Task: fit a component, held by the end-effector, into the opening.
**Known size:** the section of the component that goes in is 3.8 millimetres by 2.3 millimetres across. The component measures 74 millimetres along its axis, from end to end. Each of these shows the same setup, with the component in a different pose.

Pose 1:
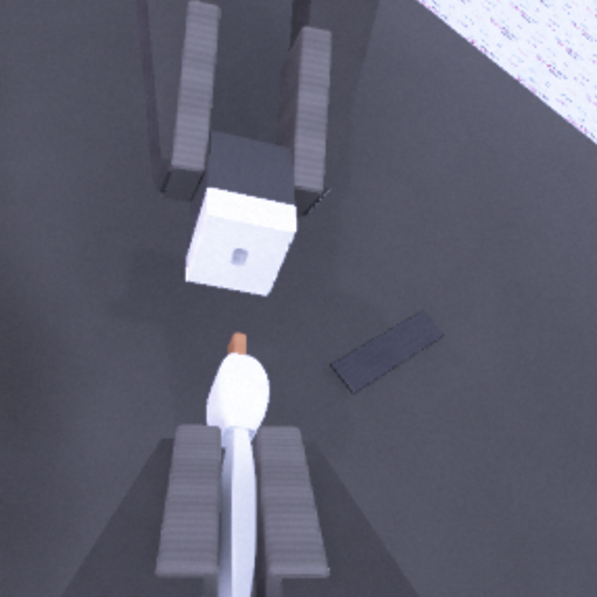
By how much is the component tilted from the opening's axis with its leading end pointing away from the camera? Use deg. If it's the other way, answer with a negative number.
0
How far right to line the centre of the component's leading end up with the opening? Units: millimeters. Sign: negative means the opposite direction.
0
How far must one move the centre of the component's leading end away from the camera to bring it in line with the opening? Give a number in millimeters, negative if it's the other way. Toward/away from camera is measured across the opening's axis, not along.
0
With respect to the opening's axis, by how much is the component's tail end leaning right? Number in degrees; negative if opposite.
0
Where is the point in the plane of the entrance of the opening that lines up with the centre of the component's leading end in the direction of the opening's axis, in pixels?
(238, 257)
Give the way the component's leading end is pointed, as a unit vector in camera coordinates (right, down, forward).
[-0.01, -0.78, 0.63]
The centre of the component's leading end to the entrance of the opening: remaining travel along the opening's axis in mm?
19 mm

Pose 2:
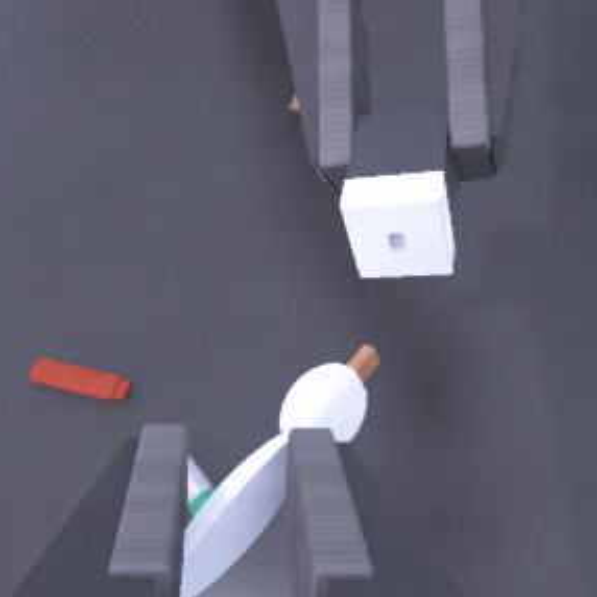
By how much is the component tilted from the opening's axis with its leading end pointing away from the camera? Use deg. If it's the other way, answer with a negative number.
-8
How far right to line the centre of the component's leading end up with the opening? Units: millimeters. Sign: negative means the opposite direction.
1
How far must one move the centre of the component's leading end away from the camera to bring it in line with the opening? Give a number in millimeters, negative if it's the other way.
-3
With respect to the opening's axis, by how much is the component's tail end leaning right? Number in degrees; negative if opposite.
-28
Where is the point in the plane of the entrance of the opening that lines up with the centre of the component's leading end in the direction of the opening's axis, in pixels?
(387, 252)
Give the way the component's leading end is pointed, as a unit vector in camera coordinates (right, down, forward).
[0.64, -0.70, 0.32]
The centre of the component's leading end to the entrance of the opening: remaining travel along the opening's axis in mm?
21 mm

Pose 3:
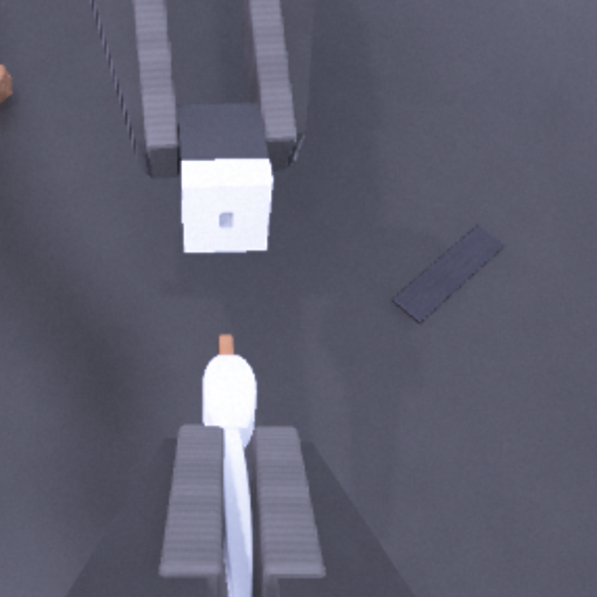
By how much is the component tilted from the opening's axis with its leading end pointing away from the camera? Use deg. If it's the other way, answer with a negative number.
3
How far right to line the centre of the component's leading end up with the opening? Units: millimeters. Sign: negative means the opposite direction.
2
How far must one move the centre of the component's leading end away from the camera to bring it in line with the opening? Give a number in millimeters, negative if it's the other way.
0
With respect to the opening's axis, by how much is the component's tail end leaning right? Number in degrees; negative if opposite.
-1
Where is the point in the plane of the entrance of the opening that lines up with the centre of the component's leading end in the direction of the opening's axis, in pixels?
(214, 219)
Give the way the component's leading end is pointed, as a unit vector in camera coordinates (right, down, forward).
[-0.08, -0.77, 0.63]
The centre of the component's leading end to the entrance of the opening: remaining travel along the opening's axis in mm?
29 mm

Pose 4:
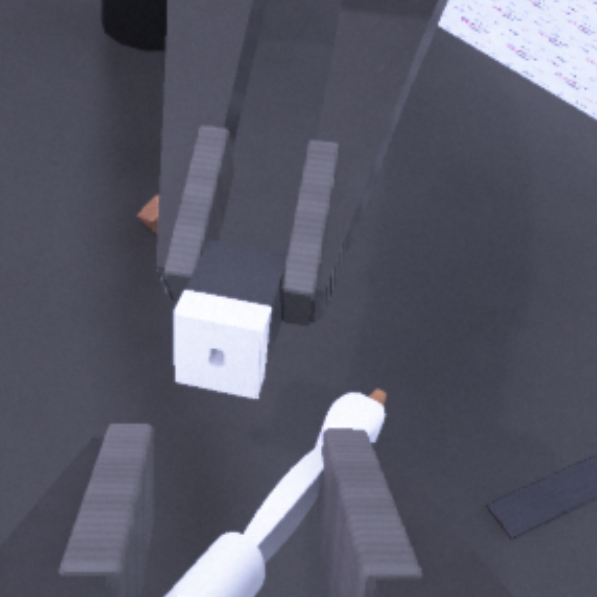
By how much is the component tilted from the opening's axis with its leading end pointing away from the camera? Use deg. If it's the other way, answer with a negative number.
10
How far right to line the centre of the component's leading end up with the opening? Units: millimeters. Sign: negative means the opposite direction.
-29
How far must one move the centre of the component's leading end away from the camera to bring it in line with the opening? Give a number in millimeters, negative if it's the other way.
5
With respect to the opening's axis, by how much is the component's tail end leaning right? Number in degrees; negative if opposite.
-19
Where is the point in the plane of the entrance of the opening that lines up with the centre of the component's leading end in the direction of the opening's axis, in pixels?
(381, 380)
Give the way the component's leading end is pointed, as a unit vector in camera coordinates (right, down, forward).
[0.49, -0.39, 0.78]
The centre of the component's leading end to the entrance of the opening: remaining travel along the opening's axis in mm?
5 mm

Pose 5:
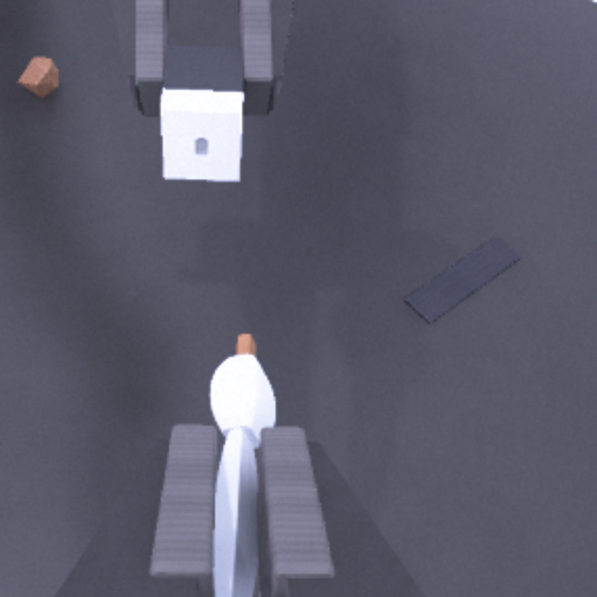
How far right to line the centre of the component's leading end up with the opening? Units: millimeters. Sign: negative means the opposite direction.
-9
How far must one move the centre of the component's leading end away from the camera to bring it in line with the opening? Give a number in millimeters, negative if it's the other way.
0
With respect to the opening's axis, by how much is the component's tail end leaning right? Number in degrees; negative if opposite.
-2
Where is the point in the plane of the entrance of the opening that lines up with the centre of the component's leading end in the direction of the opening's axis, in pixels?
(246, 149)
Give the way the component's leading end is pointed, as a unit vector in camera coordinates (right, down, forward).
[0.03, -0.78, 0.63]
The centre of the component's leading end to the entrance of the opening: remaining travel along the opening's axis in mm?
51 mm

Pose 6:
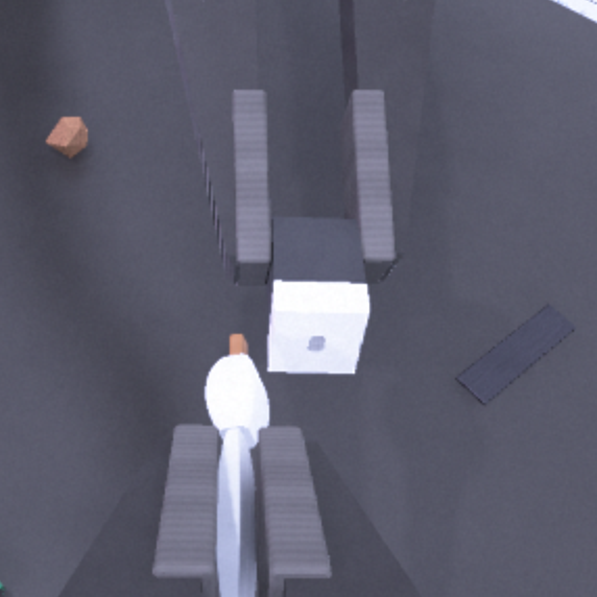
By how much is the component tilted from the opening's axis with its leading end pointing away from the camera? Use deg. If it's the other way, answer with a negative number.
0
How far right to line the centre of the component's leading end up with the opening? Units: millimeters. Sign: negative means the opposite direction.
13
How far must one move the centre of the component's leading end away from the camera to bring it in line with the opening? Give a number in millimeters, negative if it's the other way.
8
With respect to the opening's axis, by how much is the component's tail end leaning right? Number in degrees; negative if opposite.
0
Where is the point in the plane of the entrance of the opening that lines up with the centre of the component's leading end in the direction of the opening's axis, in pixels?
(238, 316)
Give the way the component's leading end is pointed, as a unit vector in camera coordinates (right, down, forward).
[-0.01, -0.78, 0.63]
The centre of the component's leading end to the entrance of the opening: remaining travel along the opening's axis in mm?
5 mm

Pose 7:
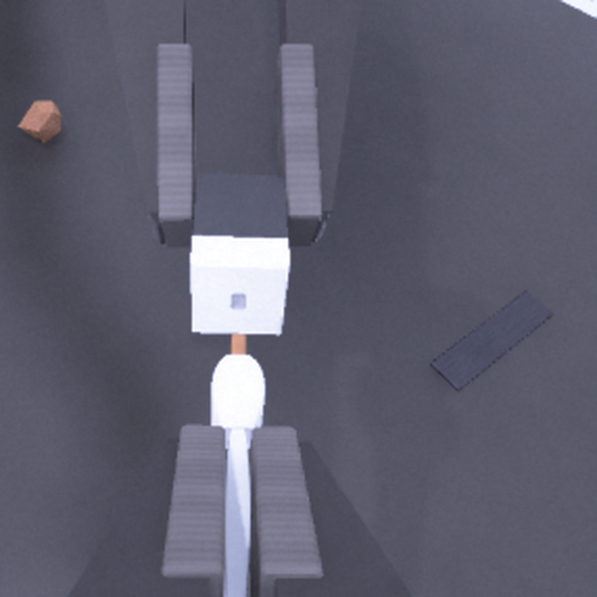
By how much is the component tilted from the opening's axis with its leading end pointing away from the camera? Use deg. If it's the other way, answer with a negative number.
0
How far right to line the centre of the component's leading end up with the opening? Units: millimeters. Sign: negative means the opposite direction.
0
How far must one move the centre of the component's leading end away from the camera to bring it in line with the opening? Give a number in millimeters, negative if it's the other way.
0
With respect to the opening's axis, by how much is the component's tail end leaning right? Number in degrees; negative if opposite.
0
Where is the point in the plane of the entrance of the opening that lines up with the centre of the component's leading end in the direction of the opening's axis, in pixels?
(238, 301)
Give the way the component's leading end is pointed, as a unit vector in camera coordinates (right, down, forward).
[-0.01, -0.78, 0.63]
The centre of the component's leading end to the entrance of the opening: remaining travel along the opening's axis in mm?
9 mm

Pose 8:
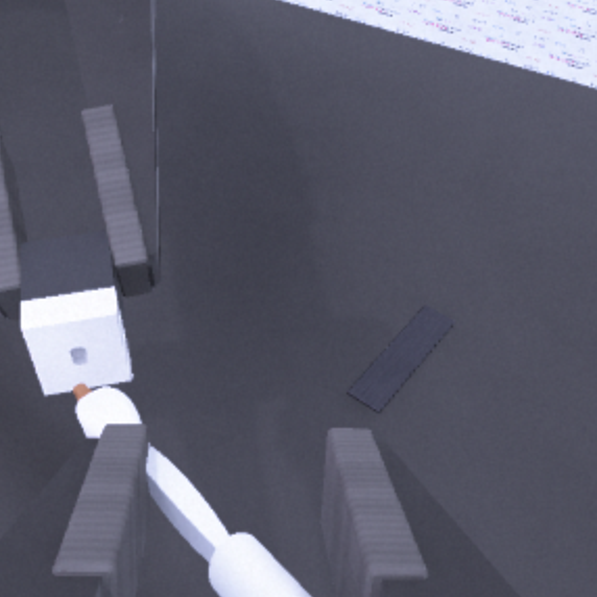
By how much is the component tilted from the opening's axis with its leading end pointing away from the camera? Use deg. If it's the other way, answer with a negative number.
15
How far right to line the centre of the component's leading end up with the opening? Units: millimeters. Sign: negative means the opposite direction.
0
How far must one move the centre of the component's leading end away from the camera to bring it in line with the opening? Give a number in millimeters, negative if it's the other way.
1
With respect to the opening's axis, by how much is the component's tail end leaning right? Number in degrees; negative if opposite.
22
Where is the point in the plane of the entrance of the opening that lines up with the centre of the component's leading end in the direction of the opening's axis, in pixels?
(78, 352)
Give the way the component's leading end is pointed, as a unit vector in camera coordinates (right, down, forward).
[-0.58, -0.42, 0.70]
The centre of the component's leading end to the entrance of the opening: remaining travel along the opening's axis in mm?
10 mm
